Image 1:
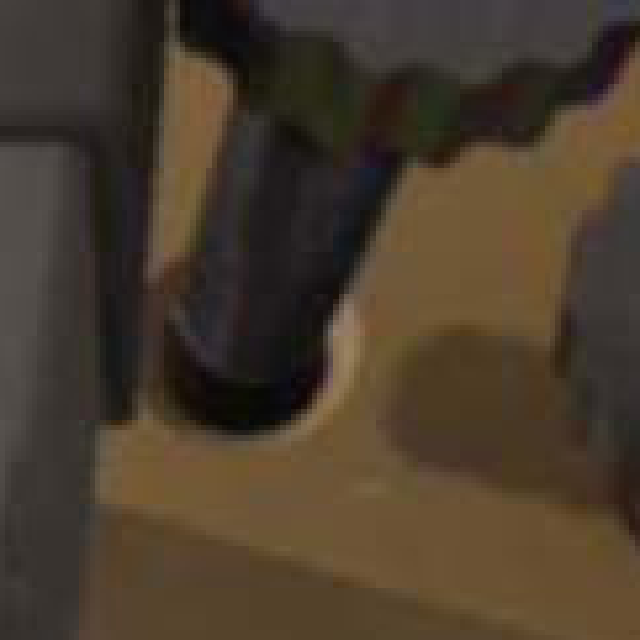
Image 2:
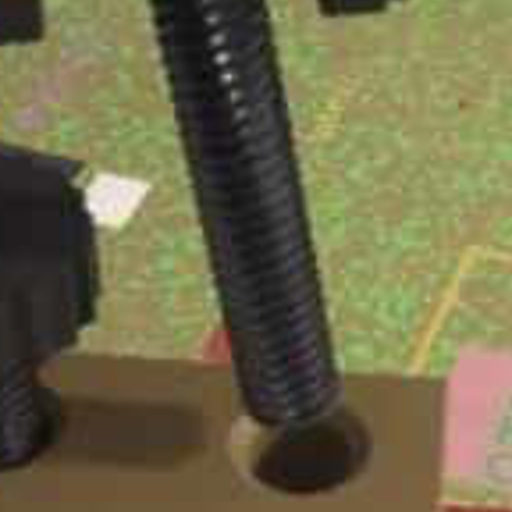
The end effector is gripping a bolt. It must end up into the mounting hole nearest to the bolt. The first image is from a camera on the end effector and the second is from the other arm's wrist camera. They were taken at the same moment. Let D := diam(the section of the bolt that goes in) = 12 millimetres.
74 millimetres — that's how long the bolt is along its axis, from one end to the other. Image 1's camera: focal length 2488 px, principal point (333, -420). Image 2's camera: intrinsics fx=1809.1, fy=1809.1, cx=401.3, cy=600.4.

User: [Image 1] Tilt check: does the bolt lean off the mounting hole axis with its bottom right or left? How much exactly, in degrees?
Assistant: 8 degrees left
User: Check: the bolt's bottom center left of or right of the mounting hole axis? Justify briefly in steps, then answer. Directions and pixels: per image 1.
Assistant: Bottom at (253, 306), mounting hole at (244, 340)
Gap along the axis ≈ 6.9 mm
Pushed straight in, it lands at (255, 345)
Its miss has a component of 10.5 px right
Scale that way ≈ 13.18 px/mm
Offset = 10.5 / 13.18 = 0.8 mm
Final answer: Right
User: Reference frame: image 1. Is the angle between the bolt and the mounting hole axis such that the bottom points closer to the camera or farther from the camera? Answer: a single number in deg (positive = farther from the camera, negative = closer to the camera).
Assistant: 6
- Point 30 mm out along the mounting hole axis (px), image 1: (232, 154)
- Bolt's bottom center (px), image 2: (293, 401)
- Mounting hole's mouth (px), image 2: (300, 444)
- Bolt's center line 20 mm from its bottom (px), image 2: (263, 262)
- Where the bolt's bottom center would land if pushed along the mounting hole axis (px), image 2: (292, 443)
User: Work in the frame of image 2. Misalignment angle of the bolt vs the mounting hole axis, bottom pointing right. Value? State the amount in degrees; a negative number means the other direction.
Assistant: 10
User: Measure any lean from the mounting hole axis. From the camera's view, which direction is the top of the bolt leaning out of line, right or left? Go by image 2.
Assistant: Left
